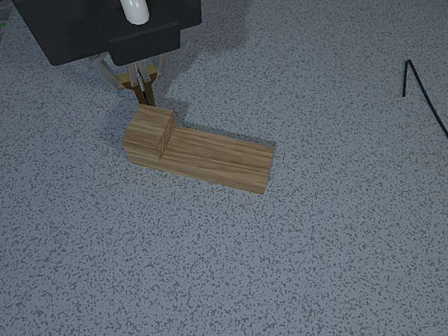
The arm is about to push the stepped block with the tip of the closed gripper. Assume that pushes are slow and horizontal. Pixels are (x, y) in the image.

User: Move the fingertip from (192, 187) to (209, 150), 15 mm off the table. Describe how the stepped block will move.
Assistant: It slides, and turns counterclockwise by about 30° (seen from above).
